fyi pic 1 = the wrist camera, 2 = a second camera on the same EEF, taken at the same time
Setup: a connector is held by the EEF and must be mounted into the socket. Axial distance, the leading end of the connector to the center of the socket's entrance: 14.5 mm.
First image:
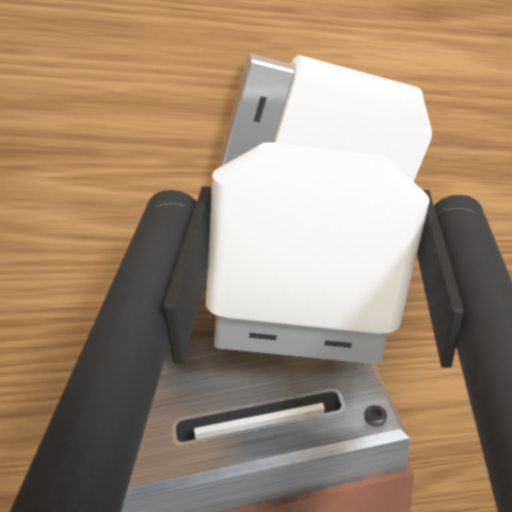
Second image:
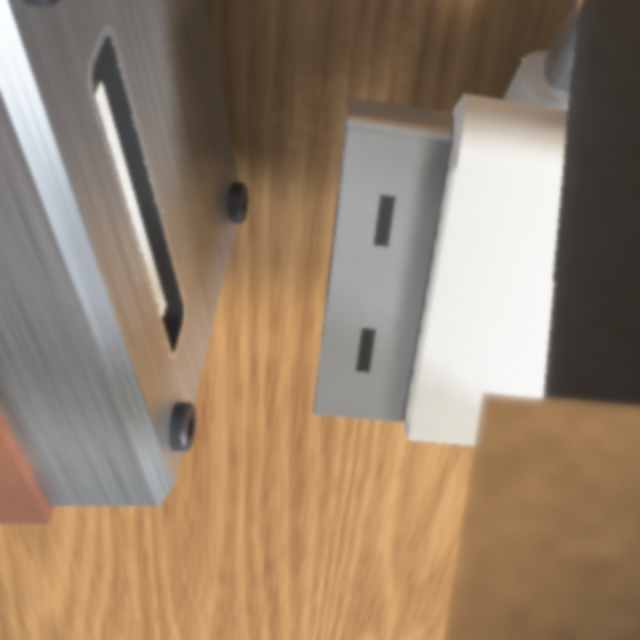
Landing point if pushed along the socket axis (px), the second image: [168, 261]
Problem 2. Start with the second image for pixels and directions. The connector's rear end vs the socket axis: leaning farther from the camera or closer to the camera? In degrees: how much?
6° farther
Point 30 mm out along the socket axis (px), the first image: [252, 301]
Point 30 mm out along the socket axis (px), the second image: [499, 225]
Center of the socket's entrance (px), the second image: [144, 211]
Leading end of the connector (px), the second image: [329, 266]
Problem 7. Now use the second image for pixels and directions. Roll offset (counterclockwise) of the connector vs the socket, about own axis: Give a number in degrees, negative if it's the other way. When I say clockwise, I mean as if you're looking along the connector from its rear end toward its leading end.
-14
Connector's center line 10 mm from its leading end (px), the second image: [436, 279]
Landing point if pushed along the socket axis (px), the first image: [299, 399]
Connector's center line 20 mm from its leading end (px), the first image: [310, 266]
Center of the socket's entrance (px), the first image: [260, 415]
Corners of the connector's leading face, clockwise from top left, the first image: [217, 332], [379, 348], [381, 365], [213, 348]
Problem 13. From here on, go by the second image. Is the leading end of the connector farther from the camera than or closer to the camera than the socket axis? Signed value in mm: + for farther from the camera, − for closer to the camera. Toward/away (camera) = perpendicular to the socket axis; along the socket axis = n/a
8.2
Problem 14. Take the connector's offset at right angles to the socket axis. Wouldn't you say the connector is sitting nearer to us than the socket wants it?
No
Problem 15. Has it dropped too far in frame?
Yes
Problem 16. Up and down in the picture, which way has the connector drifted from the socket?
Down
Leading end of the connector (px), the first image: [298, 348]
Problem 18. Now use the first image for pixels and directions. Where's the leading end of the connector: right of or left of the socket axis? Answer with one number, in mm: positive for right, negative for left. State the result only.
8.5
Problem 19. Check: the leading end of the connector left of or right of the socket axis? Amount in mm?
8.5 mm right
